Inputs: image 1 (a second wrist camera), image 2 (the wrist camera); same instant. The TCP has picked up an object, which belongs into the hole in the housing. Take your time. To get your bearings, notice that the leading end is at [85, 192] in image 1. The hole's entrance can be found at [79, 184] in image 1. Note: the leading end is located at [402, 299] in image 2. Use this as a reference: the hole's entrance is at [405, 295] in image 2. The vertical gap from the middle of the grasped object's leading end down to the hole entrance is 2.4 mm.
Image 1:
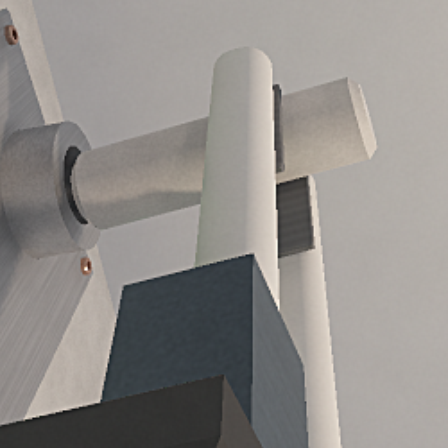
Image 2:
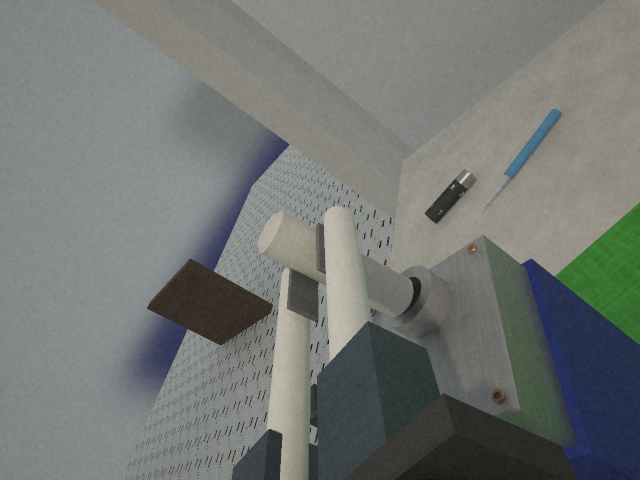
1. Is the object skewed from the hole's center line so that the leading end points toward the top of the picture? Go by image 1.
no
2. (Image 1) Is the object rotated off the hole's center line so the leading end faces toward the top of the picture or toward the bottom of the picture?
down
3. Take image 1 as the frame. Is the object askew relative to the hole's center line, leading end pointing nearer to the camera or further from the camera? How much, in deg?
further, 3.2°
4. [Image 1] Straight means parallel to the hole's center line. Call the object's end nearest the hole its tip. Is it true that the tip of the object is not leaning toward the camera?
Yes
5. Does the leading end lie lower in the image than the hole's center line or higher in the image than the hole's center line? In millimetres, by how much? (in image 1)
lower, 2.0 mm
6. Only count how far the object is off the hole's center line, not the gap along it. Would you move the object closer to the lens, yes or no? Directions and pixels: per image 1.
No
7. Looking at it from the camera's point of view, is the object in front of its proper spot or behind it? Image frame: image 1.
front
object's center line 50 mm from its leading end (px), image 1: [302, 133]
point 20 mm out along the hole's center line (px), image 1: [164, 169]
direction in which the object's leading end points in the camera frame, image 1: [-0.95, 0.27, 0.15]
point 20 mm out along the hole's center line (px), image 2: [370, 272]
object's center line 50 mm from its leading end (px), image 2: [299, 246]
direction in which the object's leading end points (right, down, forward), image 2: [0.85, 0.44, 0.30]
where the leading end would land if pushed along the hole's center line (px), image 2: [406, 302]
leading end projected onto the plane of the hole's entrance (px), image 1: [75, 194]
